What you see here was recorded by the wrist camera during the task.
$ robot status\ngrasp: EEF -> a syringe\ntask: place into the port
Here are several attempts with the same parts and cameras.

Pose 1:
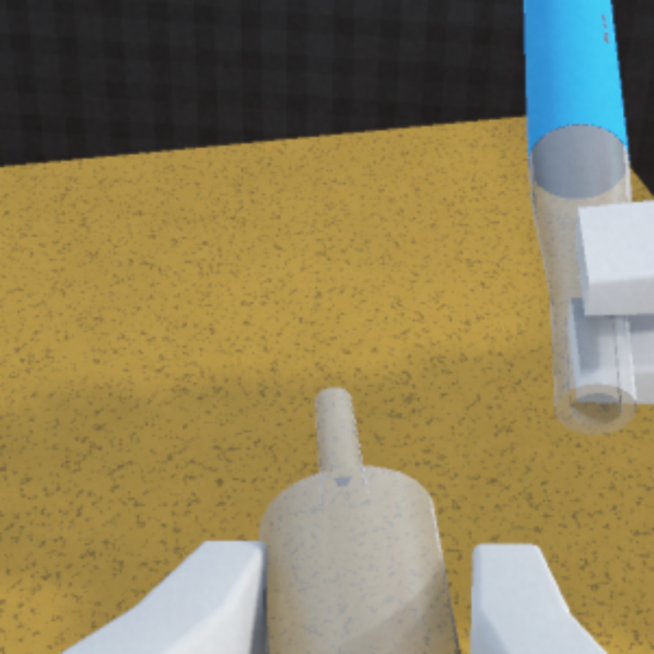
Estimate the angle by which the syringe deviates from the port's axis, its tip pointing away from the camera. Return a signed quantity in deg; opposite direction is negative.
3.8

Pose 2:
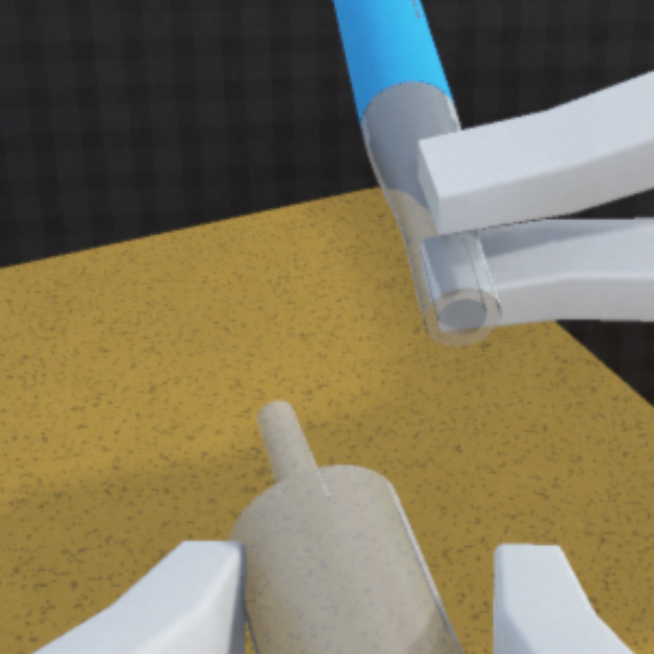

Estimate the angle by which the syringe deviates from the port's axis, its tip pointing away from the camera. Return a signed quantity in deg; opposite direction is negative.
-0.8

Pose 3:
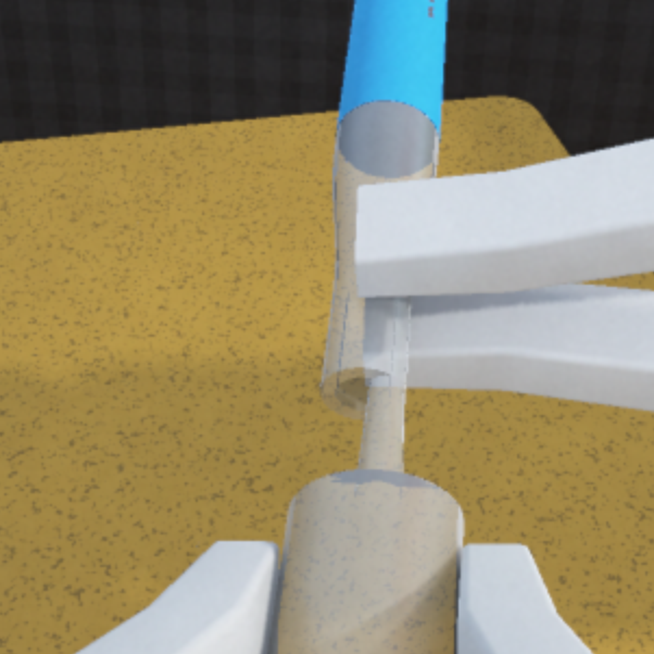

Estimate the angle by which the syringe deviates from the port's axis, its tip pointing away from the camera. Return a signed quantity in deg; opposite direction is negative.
-0.2

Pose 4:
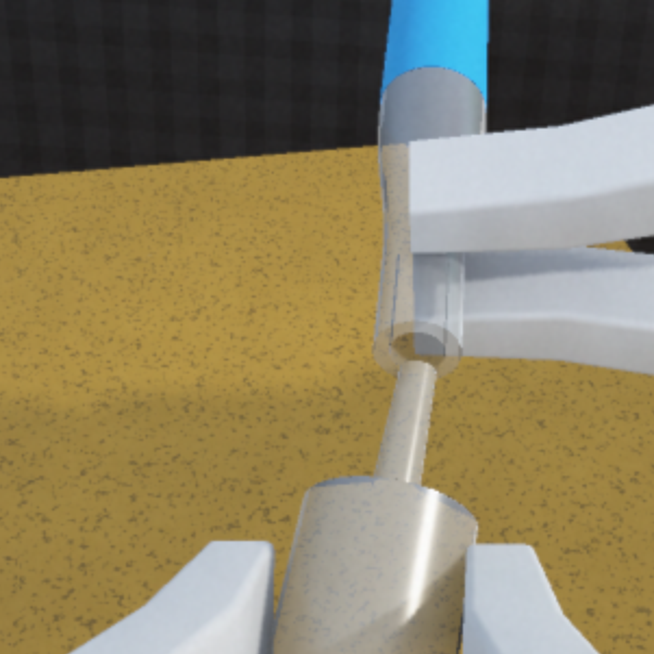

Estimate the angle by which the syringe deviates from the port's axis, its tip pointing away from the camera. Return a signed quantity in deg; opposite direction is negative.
-12.7

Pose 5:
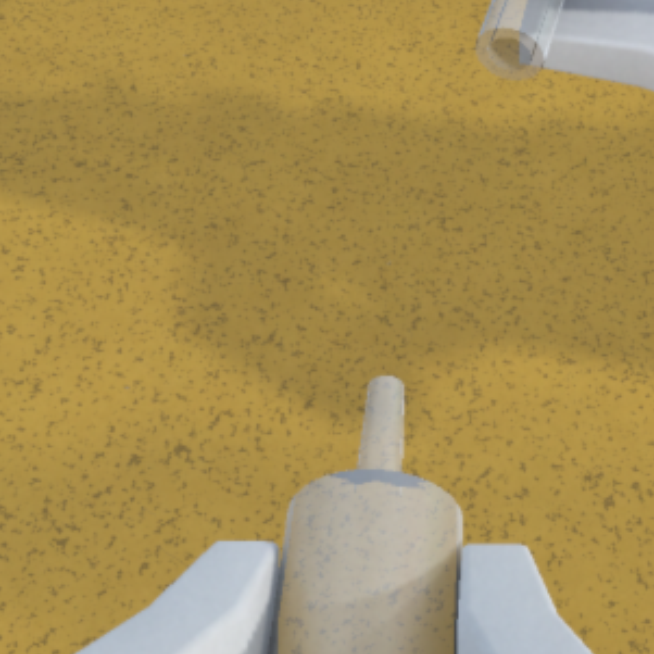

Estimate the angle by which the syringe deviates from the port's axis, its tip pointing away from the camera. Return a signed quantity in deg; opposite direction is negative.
10.0

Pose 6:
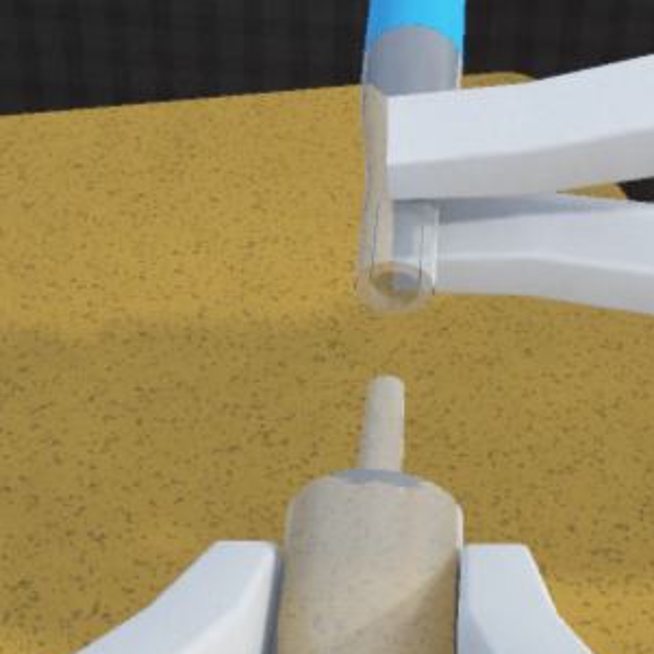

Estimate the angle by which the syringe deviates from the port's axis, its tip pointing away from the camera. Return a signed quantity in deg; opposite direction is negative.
0.0

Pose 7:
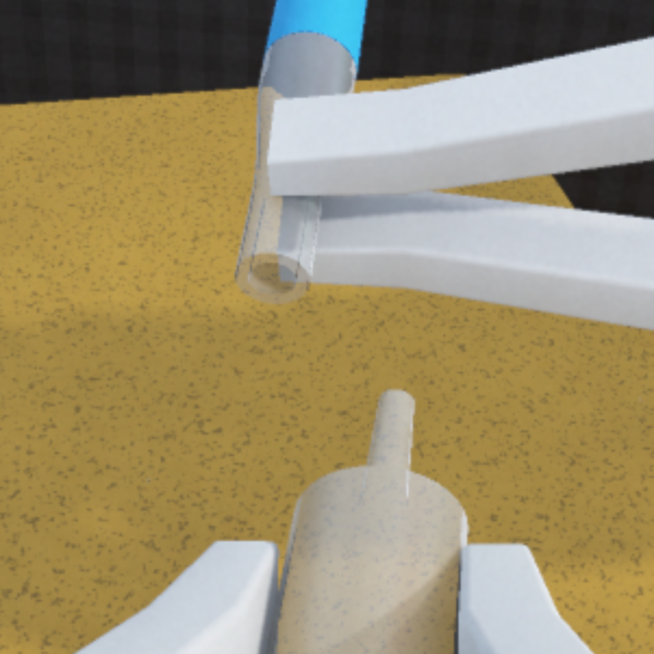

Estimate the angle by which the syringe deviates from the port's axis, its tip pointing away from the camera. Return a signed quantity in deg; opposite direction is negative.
5.7

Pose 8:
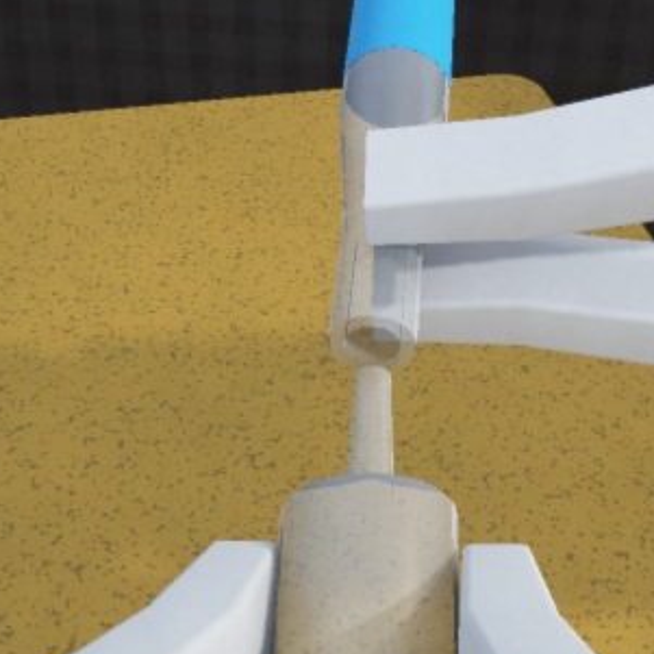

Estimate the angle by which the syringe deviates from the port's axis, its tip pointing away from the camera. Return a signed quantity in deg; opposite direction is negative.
-4.3
